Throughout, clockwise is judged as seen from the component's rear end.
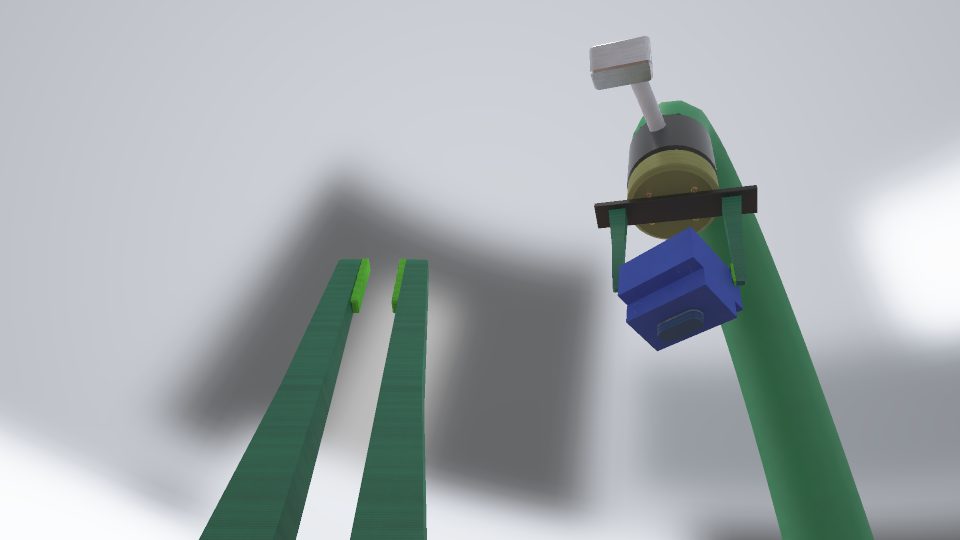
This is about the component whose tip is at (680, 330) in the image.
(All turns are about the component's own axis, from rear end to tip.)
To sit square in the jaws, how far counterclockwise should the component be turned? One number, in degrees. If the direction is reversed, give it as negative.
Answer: 31
